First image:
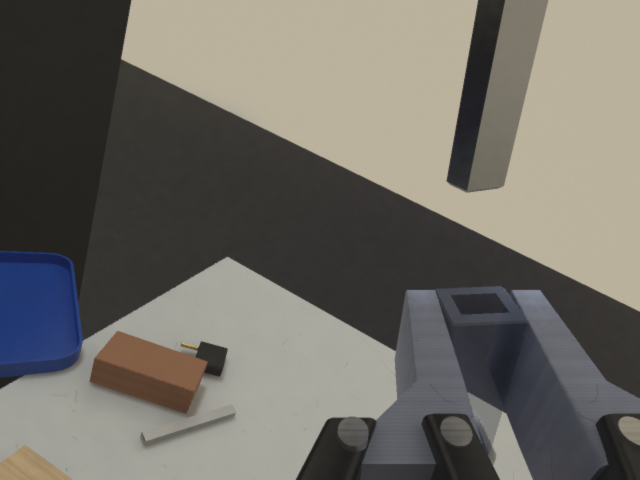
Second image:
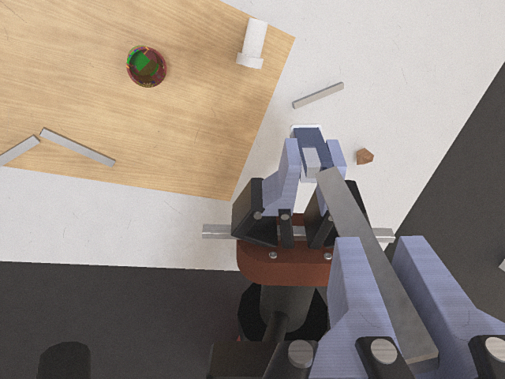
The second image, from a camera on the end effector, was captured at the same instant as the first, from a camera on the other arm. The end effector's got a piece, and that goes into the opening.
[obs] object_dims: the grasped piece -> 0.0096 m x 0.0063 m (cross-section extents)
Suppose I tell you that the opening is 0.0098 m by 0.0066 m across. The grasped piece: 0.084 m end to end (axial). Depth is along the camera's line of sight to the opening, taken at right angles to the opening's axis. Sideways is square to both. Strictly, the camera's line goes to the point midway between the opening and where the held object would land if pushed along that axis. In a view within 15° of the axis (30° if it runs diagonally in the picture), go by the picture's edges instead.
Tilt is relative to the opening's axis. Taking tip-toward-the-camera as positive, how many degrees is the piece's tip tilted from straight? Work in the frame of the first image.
3 degrees
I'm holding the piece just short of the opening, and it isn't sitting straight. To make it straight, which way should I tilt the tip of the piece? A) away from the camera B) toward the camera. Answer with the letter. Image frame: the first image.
A
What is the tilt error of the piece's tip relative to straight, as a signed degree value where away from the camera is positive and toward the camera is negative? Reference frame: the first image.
-3°
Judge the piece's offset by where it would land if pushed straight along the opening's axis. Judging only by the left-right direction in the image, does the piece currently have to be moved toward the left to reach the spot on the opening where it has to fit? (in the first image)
No
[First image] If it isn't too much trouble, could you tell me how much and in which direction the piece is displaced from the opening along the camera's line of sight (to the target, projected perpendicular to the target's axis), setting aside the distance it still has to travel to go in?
10.6 mm away from the camera
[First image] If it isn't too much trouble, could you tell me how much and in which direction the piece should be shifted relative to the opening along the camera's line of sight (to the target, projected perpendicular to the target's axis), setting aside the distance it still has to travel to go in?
10.6 mm toward the camera
